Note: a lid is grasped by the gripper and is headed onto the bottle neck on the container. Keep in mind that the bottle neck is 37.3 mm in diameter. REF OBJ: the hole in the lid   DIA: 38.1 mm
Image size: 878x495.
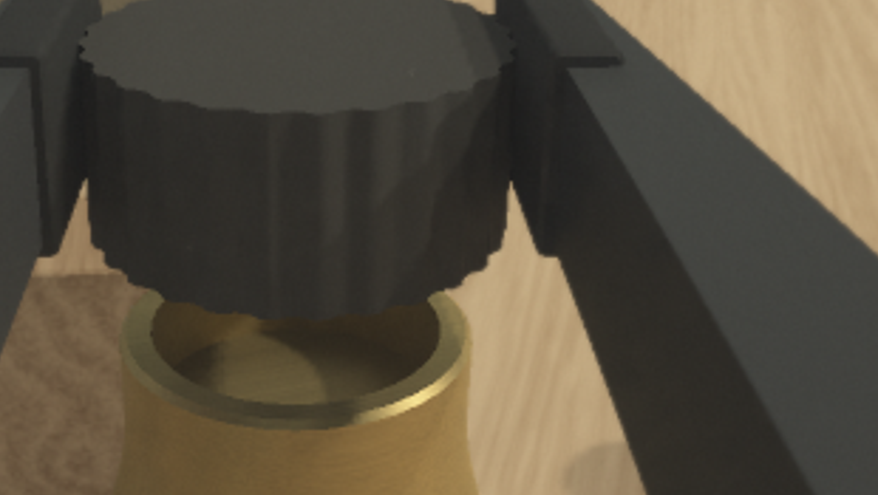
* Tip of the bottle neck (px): x=295, y=324
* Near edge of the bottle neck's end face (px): x=295, y=419
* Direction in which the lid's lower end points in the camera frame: [0.00, 0.95, 0.31]
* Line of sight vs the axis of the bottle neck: 60°
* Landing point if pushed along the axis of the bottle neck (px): x=297, y=332
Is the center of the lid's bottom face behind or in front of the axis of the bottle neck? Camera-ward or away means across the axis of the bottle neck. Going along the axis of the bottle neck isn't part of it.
In front
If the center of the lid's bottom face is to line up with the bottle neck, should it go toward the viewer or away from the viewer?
Away
